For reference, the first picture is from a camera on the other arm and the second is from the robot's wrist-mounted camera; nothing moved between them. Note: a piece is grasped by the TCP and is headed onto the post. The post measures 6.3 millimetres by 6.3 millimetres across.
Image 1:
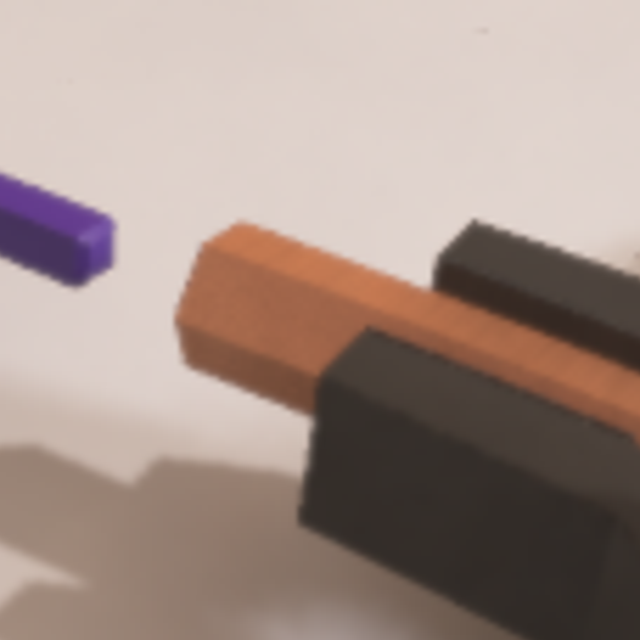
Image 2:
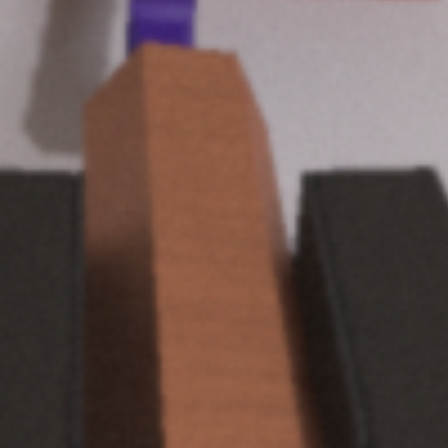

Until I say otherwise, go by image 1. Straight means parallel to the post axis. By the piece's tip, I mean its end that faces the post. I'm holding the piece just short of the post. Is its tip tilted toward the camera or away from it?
Toward the camera.

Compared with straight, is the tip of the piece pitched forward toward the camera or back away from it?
The tip is pitched forward toward the camera.

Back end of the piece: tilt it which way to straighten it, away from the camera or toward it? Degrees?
Toward the camera, 4°

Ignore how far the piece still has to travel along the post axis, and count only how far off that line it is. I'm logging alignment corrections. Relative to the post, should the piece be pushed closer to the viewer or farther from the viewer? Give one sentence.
It should be pushed closer to the viewer.

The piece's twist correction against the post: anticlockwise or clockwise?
The twist correction is anticlockwise.

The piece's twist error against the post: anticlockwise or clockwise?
The twist error is clockwise.

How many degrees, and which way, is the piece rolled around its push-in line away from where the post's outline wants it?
7° clockwise.

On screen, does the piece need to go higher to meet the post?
No
